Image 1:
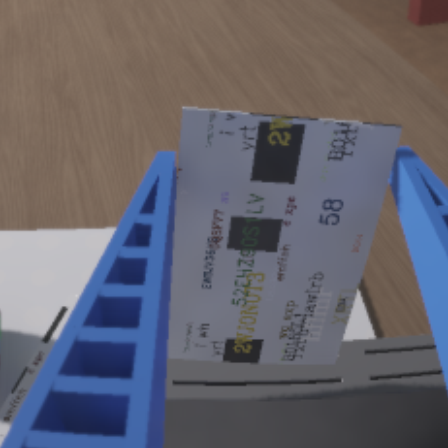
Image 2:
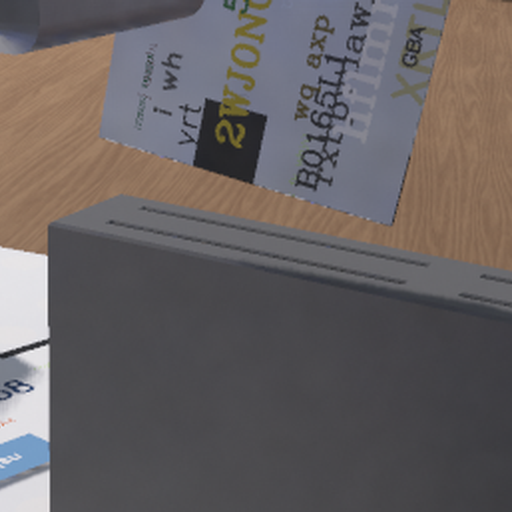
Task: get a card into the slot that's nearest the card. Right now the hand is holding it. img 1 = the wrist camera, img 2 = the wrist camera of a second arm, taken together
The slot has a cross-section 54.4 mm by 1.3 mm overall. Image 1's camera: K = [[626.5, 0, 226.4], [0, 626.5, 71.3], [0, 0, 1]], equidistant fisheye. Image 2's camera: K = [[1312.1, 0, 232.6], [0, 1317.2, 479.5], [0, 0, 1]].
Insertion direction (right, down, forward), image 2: [-0.06, 0.89, 0.46]

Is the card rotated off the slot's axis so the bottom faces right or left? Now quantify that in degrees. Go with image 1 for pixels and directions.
6° left
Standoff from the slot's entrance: 11 mm
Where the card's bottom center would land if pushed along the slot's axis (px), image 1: (249, 381)
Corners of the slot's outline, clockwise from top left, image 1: (177, 381), (338, 378), (338, 381), (177, 384)
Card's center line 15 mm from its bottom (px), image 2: (259, 87)
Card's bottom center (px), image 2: (240, 180)
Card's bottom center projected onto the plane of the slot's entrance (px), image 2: (236, 246)
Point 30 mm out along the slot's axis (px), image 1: (261, 327)
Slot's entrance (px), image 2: (250, 250)
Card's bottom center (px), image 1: (250, 362)
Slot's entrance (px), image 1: (258, 383)
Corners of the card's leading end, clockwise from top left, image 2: (105, 139), (108, 139), (384, 224), (382, 224)

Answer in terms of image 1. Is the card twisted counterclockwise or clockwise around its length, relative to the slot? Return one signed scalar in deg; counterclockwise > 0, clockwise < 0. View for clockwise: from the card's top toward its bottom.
1
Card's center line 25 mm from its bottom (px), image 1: (261, 305)

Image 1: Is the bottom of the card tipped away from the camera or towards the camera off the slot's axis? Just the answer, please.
Towards

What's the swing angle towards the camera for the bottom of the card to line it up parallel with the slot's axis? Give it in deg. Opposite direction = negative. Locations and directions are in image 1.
-7

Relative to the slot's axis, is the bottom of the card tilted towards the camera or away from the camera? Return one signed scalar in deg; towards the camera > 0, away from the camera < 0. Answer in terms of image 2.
3
